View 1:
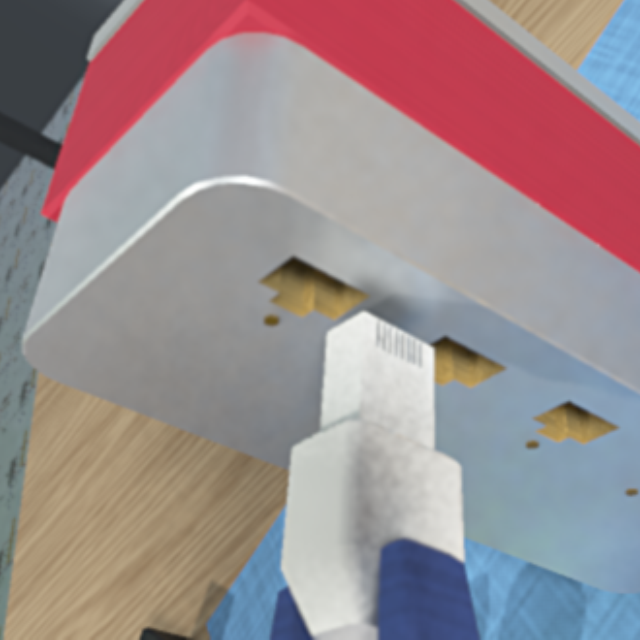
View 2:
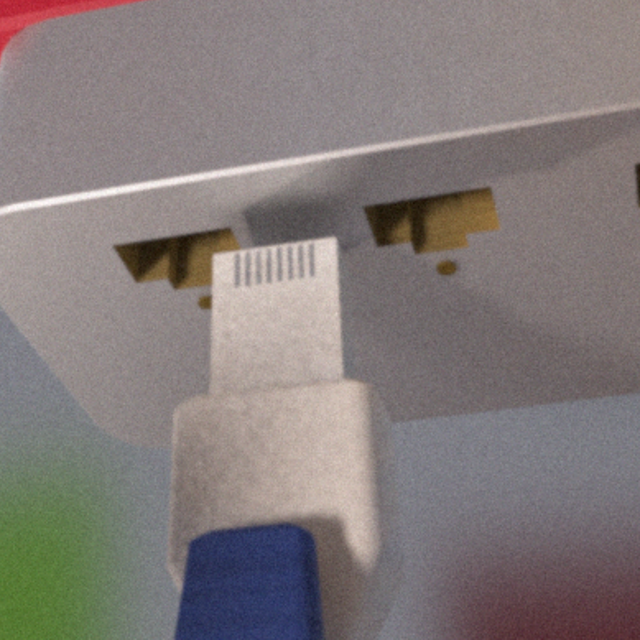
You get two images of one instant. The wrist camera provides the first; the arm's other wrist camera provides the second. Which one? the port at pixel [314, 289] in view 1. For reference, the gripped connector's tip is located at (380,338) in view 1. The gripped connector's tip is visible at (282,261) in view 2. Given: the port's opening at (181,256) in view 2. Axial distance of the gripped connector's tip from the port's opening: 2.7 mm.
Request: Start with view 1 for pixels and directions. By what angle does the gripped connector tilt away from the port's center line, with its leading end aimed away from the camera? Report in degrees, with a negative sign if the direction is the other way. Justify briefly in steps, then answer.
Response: Leading end at (380,338)
30 mm back along its center line: (373,595)
If it were straight, that would be at (383,591)
The difference has a component of 4.0 px further from the camera
At about 3.53 px/mm, that's 4.0 / 3.53 = 1.1 mm
Its back end leans asin(1.1 / 30) = 2° that way, so its leading end points nearer to the camera
=> -2

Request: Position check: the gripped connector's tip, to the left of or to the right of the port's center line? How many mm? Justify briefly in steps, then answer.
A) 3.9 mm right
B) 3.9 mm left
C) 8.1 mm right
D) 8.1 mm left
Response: Leading end at (380,338), port at (314,289)
Gap along the axis ≈ 2.7 mm
Pushed straight in, it lands at (380,320)
Its miss has a component of 66.5 px to the right
Scale that way ≈ 8.16 px/mm
Offset = 66.5 / 8.16 = 8.1 mm
=> C

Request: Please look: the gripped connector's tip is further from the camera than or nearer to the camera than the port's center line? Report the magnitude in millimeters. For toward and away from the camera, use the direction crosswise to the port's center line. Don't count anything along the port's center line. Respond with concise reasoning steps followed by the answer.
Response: View 1: leading end at (380,338), port at (314,289)
View 2: leading end at (282,261), port at (181,256)
Let g be the gap along the axis, d the offset away from view 1's camera, and s the offset to the right in view 1
s ≈ 8.1 mm
In view 1 it looks 5.7 mm out along the axis: 0.81 g + 0.59 d - 0.03 s = 5.7
In view 2 it looks 9.5 mm across the axis (right is positive): 0.87 d + 0.49 s = 9.5
Solving: g = 2.7 mm, d = 6.4 mm
=> further, 6.4 mm

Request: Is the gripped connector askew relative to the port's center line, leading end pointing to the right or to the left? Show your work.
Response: Leading end at (380,338)
30 mm back along its center line: (373,595)
If it were straight, that would be at (383,591)
The difference has a component of 9.4 px to the left
At about 9.9 px/mm, that's 9.4 / 9.9 = 0.9 mm
Its back end leans asin(0.9 / 30) = 2° that way, so its leading end points to the right
=> right
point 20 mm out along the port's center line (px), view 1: (306,443)
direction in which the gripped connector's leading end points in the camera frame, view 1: [0.03, -0.75, 0.66]
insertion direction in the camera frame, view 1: [0.00, -0.73, 0.69]
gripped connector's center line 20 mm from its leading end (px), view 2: (286,471)
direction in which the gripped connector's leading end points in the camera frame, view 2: [-0.01, -0.76, 0.65]
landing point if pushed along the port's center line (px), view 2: (282,237)

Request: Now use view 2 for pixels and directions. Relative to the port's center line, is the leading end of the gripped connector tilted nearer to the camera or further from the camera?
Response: nearer

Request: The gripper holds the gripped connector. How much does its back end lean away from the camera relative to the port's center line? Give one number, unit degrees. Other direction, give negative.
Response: 3
